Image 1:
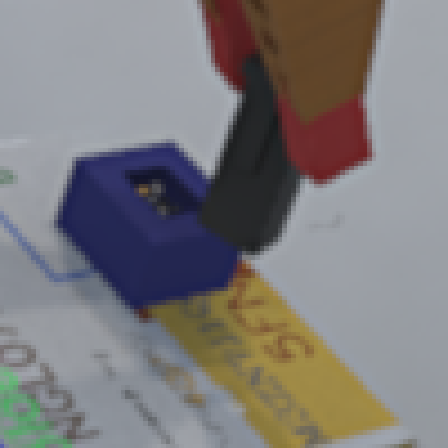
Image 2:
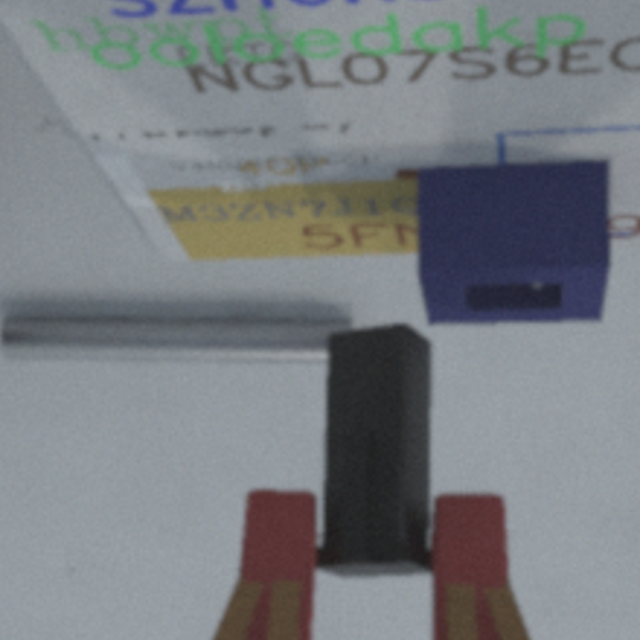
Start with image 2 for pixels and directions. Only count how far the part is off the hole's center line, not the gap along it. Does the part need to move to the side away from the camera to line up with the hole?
No

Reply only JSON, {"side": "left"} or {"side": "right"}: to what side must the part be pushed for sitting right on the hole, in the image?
{"side": "right"}

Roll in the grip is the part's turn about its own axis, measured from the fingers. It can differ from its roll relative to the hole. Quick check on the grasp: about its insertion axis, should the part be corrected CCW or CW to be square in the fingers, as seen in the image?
CW

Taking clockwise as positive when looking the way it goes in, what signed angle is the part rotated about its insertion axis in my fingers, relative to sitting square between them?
-25.1°

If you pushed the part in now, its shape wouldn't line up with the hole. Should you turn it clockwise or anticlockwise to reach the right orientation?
Turn it clockwise.
